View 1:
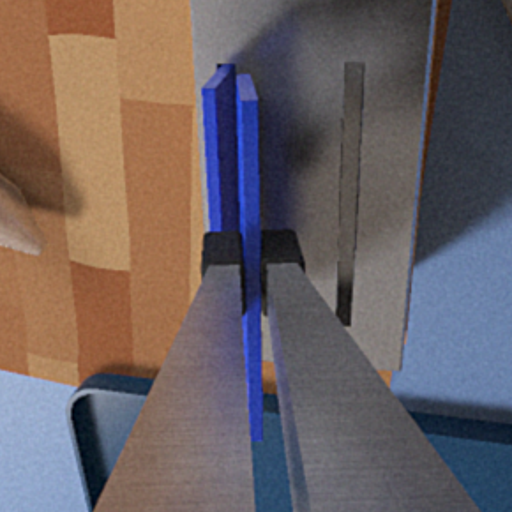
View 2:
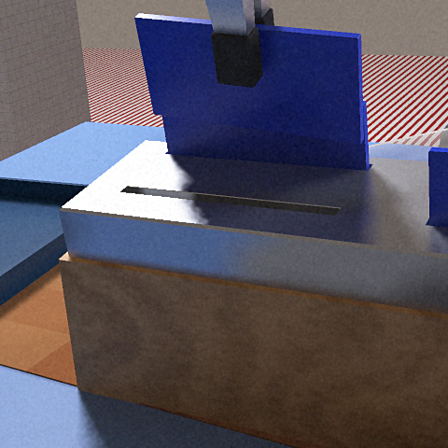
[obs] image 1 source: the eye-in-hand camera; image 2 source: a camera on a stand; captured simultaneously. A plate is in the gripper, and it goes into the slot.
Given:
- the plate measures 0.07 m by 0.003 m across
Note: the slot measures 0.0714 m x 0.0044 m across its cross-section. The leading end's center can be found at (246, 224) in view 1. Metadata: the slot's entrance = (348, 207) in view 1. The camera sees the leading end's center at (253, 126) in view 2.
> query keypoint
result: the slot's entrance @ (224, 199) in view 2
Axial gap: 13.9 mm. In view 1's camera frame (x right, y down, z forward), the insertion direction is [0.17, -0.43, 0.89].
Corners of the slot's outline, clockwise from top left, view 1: (345, 63), (364, 63), (351, 327), (335, 326)
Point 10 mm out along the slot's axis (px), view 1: (348, 224)
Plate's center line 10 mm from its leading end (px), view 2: (250, 99)
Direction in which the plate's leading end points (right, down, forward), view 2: [0.14, 0.76, 0.63]
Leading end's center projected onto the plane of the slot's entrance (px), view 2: (258, 166)
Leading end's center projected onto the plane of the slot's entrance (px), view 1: (254, 201)

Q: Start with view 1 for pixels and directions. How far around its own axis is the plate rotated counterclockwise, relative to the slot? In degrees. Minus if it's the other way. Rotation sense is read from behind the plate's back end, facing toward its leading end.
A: 0

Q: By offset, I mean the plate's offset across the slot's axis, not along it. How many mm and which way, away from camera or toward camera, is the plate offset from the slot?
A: 3.2 mm away from the camera.

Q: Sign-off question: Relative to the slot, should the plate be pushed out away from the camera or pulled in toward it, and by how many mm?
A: In toward the camera, 3.2 mm

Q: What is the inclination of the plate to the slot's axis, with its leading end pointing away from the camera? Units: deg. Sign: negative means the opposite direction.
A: 7

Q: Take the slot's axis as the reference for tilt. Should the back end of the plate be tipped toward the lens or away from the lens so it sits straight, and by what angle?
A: Away from the lens, 7°

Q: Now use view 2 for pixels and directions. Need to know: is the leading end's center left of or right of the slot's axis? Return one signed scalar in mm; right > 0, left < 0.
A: 11.7

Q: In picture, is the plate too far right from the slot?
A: Yes
